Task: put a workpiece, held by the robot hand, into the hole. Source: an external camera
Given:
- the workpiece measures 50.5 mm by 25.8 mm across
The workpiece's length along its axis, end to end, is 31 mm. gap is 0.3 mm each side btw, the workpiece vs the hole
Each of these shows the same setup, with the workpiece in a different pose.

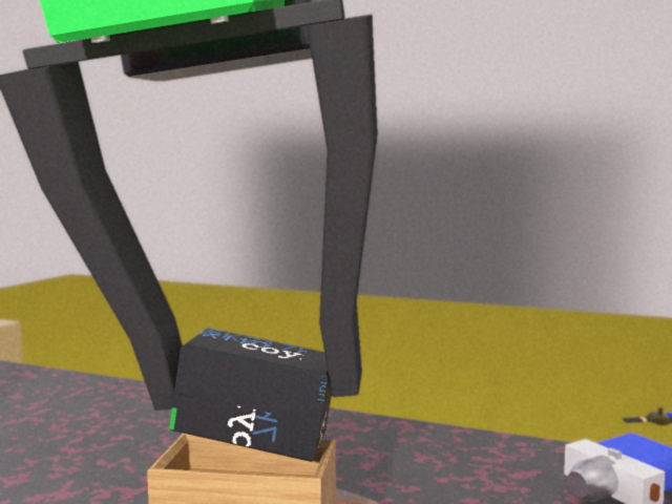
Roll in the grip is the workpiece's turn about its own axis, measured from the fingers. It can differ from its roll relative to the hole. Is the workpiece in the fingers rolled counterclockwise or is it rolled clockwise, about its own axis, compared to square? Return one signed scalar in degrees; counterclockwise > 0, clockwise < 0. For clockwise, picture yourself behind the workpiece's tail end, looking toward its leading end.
0

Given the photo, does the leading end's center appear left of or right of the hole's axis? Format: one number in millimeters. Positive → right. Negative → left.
1.5

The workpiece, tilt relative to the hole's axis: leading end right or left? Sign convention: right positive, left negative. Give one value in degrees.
-10

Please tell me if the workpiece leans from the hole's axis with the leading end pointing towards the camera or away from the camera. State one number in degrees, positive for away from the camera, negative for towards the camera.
2

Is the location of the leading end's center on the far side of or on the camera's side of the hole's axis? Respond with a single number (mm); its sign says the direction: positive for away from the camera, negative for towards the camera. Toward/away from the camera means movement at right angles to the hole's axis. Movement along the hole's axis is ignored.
7.0

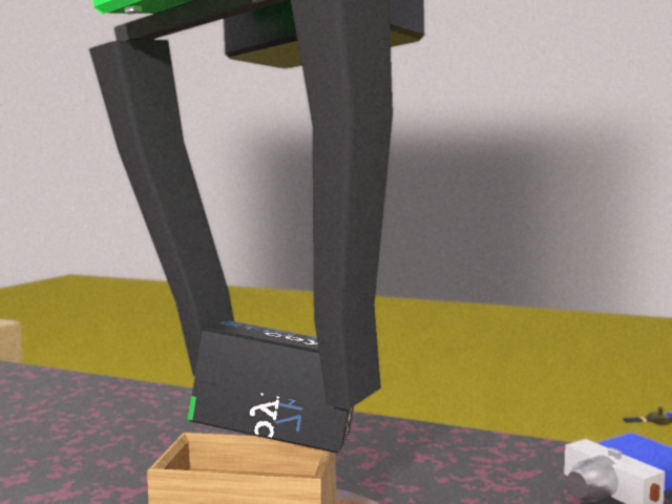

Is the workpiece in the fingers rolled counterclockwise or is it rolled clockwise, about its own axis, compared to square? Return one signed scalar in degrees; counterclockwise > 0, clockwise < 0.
33

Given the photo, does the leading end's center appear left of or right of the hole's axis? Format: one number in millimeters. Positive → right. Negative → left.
8.8

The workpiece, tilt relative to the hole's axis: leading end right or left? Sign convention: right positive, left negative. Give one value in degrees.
-11

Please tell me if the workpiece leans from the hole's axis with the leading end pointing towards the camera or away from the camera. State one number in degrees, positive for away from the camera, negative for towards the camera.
-4

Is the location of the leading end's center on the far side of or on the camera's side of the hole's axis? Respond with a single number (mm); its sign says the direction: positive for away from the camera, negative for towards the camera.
-5.8

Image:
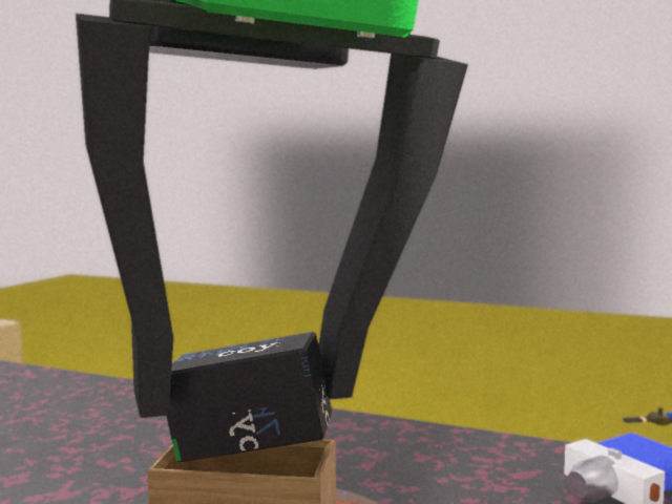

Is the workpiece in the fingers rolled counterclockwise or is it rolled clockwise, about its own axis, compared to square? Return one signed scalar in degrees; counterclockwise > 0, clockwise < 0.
-29

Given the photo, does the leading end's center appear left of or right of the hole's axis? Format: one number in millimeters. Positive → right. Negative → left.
4.3

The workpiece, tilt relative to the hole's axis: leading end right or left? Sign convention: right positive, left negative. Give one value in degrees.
11

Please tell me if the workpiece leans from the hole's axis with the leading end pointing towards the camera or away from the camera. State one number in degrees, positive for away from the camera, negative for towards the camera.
-3

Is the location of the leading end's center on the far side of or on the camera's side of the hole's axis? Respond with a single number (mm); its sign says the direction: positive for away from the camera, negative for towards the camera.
1.3
